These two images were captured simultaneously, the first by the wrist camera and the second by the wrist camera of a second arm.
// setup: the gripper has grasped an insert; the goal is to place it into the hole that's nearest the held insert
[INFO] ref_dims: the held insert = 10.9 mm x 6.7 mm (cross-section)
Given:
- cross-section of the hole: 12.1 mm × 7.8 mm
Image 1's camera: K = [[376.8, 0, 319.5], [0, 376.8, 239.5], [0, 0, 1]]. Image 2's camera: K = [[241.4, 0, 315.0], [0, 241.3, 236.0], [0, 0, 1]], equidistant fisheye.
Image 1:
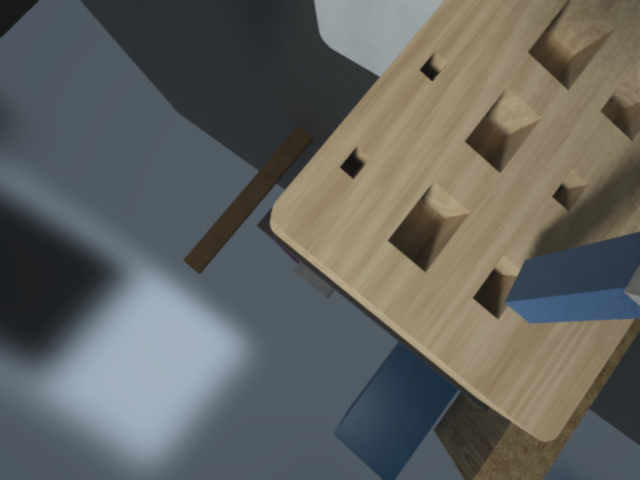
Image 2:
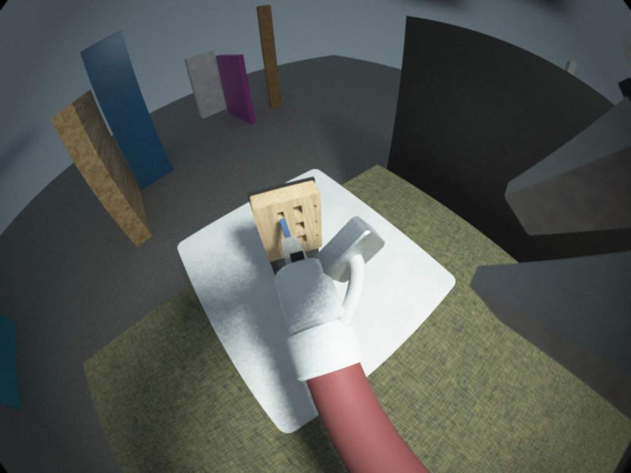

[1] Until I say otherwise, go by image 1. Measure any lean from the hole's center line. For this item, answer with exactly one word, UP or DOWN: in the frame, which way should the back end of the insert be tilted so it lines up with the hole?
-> DOWN
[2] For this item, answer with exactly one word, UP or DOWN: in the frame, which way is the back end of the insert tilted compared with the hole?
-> UP
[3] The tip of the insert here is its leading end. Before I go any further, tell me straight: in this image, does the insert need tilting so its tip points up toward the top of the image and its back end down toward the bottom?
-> Yes
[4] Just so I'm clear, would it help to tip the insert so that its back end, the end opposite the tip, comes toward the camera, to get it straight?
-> Yes
